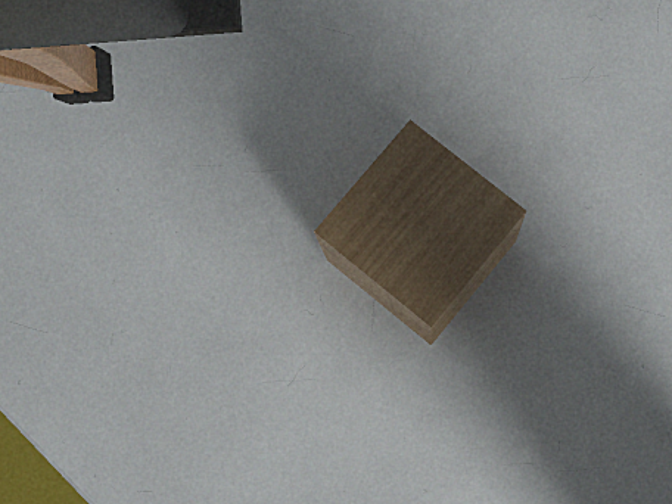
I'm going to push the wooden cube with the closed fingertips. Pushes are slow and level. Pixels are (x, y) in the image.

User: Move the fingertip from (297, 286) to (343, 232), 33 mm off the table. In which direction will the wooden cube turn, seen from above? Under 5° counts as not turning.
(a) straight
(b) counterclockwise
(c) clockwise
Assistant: c
